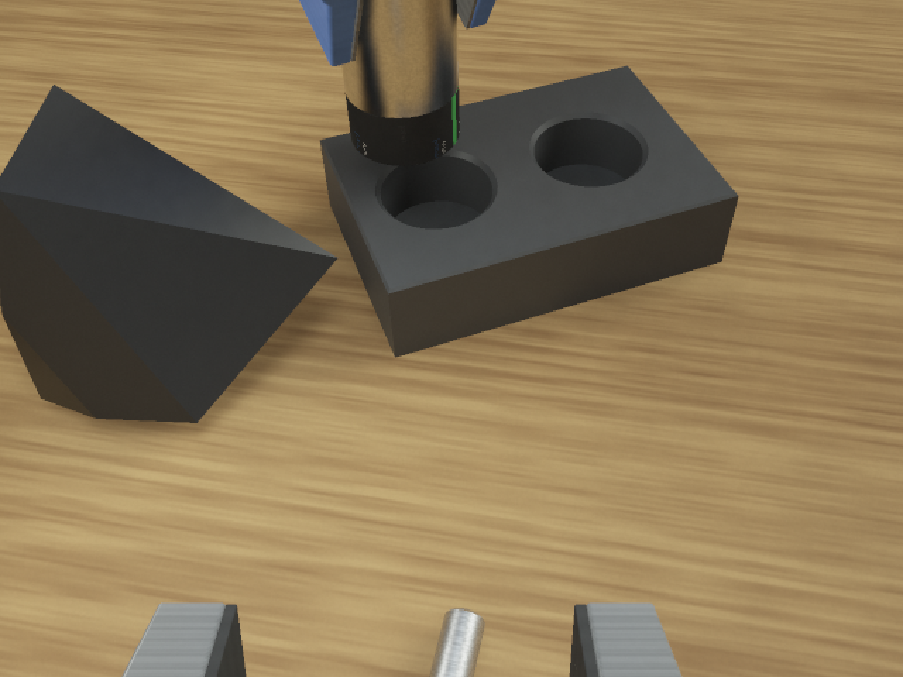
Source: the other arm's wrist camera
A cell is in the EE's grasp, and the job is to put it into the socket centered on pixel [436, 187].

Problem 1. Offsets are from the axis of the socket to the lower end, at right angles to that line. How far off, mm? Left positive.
6.5 mm
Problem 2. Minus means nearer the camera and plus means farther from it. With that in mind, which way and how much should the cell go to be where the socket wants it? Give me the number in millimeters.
-12.9 mm
